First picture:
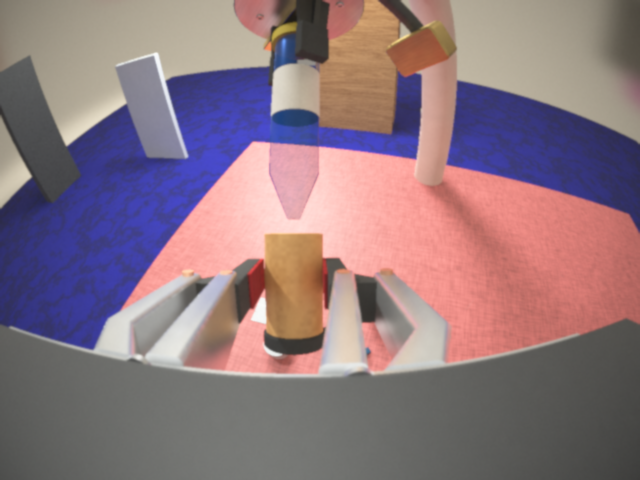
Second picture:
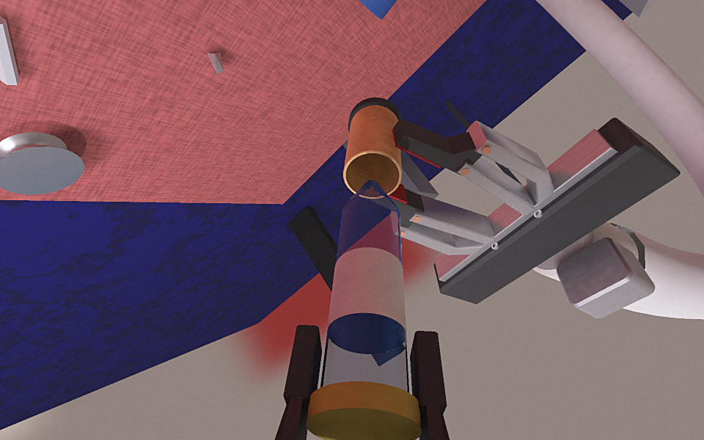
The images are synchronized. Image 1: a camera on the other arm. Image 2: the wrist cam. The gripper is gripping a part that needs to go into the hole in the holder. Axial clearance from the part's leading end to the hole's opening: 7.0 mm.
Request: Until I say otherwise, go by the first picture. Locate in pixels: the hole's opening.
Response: (293, 233)
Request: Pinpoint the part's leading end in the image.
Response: (293, 219)
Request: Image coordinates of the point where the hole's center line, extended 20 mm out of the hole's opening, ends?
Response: (293, 192)
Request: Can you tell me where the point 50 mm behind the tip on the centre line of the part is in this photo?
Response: (295, 122)
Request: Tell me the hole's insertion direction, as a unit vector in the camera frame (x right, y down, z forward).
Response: [0.00, 1.00, 0.00]
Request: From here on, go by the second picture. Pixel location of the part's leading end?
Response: (371, 185)
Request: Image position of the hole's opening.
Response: (372, 176)
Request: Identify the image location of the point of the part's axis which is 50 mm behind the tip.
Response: (368, 266)
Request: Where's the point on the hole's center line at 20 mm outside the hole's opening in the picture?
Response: (371, 202)
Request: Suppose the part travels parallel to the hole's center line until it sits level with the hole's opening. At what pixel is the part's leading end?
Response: (372, 176)
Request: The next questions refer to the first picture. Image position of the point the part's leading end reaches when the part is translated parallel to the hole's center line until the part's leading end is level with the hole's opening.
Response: (293, 233)
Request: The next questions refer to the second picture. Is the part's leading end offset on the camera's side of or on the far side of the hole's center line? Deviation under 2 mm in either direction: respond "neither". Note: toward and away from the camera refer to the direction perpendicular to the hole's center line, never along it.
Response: neither
